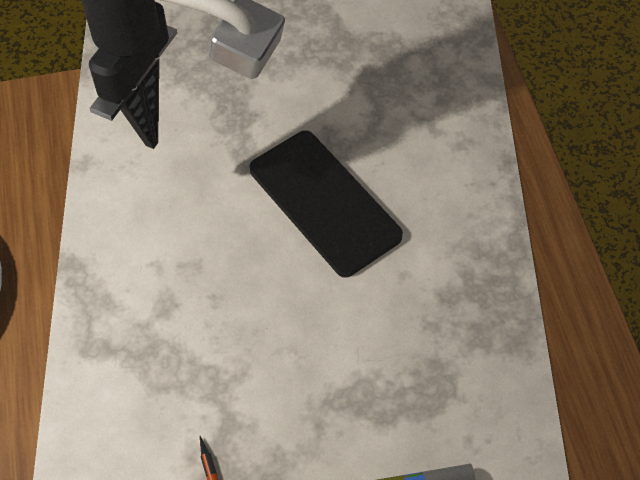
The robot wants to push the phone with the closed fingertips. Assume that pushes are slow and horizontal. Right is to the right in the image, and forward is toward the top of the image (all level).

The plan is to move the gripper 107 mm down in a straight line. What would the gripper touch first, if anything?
The table
